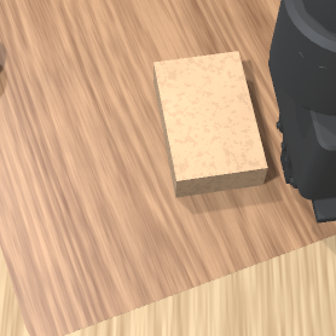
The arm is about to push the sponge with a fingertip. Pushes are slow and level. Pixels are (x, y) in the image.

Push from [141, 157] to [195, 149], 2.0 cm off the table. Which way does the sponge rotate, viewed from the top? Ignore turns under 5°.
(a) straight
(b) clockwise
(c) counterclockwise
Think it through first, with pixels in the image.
In the image, it goes mostly right.
The center of mass is at [207, 122]. Projected to the push's height, it's at [208, 118].
The push's line passes below the center of mass.
Pushing right, below the center of mass, turns it counterclockwise.
Answer: c
